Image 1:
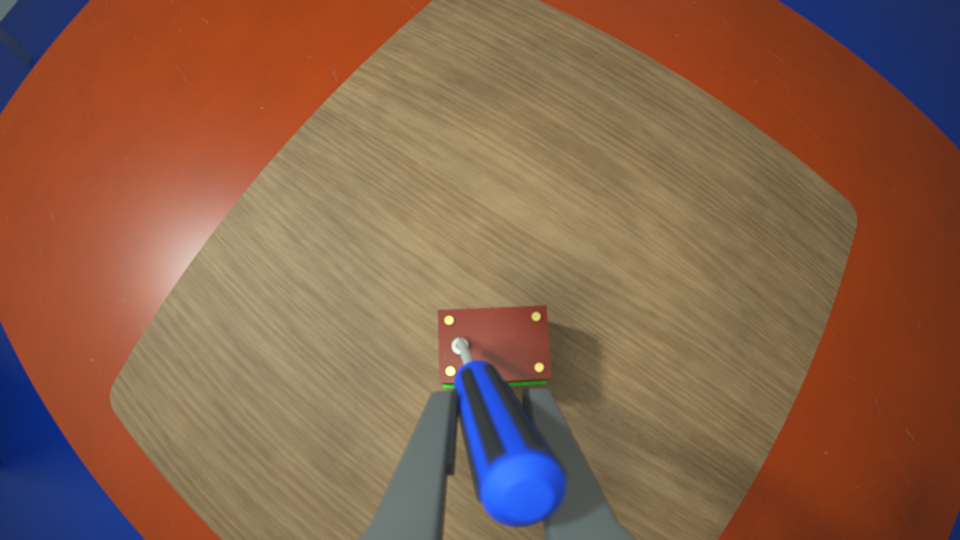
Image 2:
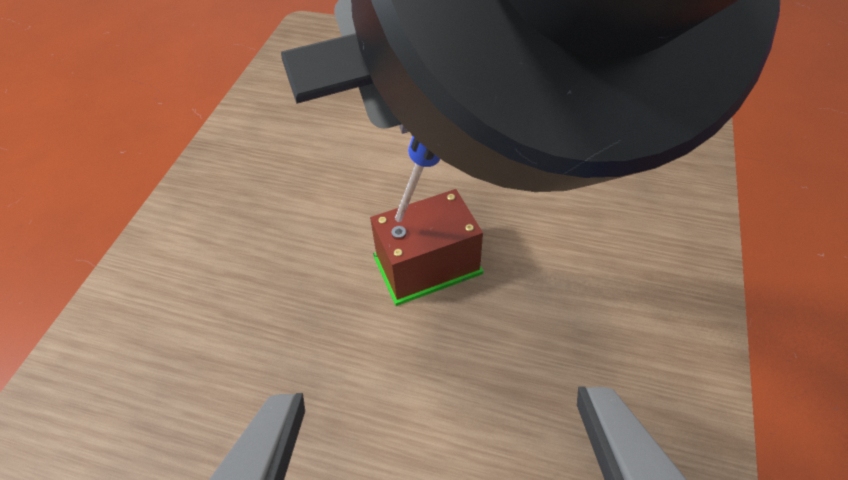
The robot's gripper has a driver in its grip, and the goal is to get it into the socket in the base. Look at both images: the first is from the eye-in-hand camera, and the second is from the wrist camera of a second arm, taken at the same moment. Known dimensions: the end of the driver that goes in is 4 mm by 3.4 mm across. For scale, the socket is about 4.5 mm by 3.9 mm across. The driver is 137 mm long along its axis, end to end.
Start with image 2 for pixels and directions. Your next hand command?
Swing the driver's back end 12 deg left and 16 deg farther from the camera, pivoting on its lower end. Shift the driver 0.7 mm left and 1.0 mm closer to the camera. Then guide it straight in.
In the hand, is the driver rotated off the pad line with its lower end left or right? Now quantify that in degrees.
8 deg left
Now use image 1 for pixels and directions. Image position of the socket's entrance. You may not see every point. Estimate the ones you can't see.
(460, 345)
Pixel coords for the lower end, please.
(460, 341)
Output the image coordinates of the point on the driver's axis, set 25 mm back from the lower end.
(465, 353)
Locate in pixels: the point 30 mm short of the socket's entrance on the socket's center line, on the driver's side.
(455, 337)
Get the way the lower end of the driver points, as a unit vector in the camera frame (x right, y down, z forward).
[-0.11, -0.04, 0.99]
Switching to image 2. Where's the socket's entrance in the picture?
(398, 231)
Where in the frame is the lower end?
(398, 218)
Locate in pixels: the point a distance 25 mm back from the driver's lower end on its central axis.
(407, 197)
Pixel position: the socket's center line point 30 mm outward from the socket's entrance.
(394, 194)
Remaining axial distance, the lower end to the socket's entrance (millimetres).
9.4 mm
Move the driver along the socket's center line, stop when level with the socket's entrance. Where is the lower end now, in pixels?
(399, 230)
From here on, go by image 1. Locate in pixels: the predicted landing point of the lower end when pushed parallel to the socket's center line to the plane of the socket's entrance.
(461, 344)
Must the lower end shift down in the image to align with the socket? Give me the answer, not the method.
yes
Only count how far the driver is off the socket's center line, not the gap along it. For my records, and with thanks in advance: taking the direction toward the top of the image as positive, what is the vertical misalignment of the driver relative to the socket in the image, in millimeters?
+0.8 mm
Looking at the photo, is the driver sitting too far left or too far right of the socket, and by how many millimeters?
Too far right, 0.9 mm
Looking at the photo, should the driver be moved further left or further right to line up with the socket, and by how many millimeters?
Further left, 0.9 mm
